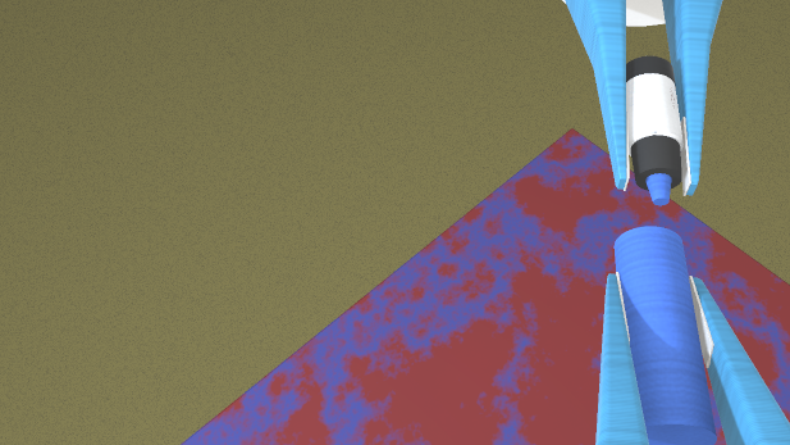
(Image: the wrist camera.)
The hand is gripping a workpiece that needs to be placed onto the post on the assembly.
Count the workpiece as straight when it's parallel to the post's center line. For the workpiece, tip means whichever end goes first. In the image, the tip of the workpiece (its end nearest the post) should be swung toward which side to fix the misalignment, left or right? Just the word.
right
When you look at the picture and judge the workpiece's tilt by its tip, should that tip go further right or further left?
The tip should go further right.
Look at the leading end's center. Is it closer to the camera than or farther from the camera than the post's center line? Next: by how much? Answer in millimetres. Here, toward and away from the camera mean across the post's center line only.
1.6 mm farther
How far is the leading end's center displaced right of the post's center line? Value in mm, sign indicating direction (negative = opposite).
-4.6
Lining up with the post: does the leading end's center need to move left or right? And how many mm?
4.6 mm right
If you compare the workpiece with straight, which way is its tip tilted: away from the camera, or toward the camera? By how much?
Away from the camera, 7.7 degrees
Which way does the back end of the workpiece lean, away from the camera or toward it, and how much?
Toward the camera, 7.7 degrees.
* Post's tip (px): [661, 201]
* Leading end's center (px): [648, 244]
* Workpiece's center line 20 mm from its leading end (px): [657, 315]
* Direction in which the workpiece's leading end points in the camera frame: [0.06, -0.70, 0.71]
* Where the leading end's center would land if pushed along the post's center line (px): [644, 205]
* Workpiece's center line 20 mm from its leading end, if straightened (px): [655, 319]
